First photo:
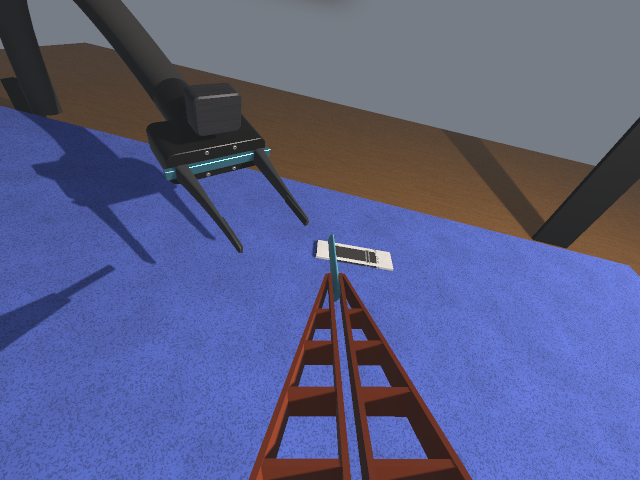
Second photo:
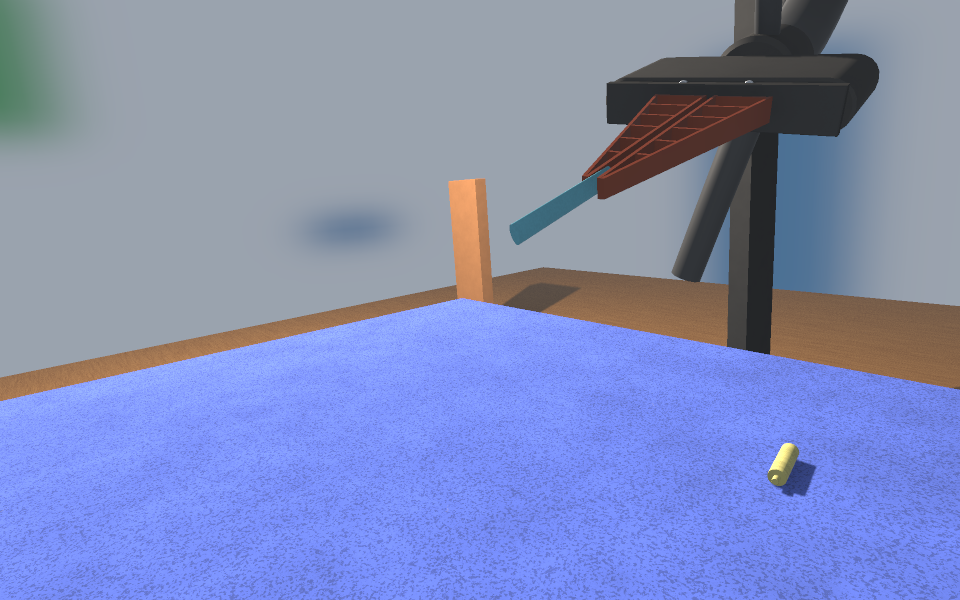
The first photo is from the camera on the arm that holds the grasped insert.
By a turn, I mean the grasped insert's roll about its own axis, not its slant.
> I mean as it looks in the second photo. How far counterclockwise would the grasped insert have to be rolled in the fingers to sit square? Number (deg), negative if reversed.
-19
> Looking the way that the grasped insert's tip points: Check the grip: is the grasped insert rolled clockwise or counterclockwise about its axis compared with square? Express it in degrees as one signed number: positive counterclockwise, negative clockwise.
-19
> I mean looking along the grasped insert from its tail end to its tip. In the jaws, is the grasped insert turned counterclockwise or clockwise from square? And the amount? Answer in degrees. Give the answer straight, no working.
19° clockwise
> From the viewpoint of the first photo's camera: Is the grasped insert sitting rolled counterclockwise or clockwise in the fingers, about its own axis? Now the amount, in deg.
19° clockwise
